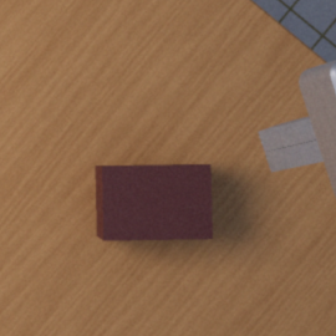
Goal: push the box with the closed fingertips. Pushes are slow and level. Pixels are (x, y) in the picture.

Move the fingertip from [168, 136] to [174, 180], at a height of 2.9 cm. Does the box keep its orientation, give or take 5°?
No
